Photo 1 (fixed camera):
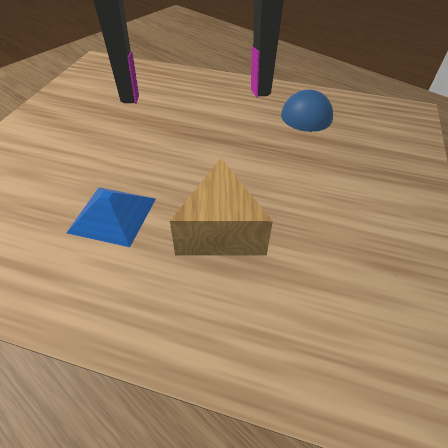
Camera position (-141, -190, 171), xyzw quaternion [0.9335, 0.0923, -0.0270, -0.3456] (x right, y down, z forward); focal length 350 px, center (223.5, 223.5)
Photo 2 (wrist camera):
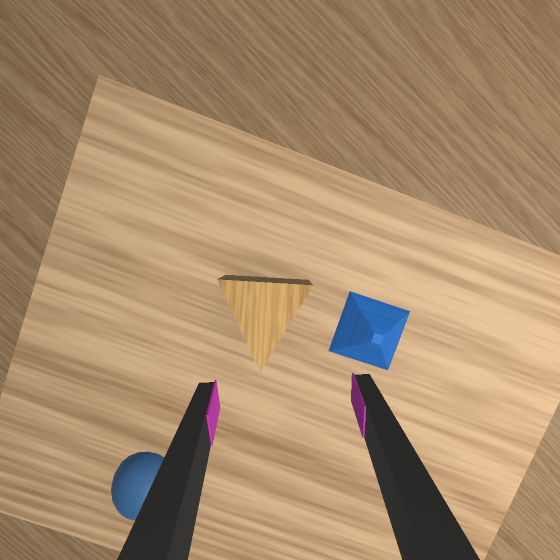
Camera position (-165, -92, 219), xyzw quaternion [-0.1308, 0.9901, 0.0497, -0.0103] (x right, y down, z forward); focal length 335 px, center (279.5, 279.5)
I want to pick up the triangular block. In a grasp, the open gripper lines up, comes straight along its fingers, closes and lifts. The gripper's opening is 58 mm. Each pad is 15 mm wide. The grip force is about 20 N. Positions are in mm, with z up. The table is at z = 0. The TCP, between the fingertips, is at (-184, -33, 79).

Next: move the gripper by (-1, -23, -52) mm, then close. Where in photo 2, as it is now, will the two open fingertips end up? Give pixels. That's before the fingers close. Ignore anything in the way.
(245, 318) and (343, 313)

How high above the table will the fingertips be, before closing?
26 mm

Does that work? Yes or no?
No

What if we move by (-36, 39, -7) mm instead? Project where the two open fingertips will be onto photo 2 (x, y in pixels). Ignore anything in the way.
(274, 482) and (397, 476)

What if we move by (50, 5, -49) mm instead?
(146, 342) and (246, 337)

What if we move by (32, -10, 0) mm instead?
(152, 354) and (287, 347)
